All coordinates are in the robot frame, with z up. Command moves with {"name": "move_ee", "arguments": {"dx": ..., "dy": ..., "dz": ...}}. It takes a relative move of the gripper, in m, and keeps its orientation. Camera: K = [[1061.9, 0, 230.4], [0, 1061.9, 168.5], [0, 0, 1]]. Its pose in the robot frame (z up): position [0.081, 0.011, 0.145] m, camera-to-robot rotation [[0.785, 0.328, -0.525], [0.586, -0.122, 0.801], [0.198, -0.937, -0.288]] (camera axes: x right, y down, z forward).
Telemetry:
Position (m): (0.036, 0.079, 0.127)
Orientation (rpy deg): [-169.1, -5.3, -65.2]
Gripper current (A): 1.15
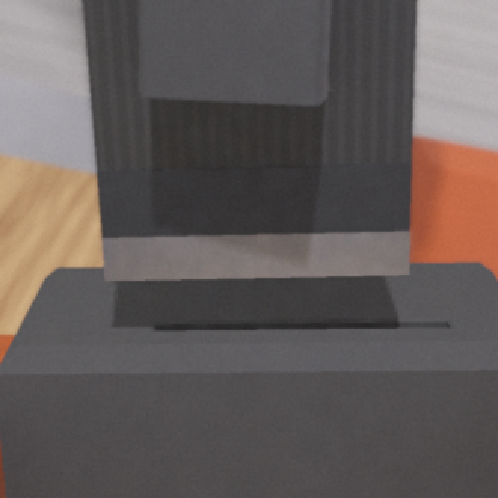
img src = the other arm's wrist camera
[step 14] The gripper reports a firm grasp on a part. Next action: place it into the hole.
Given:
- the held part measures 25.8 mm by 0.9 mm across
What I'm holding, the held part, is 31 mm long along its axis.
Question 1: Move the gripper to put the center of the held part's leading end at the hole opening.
{"name": "move_ee", "arguments": {"dx": 0.002, "dy": 0.006, "dz": -0.006}}
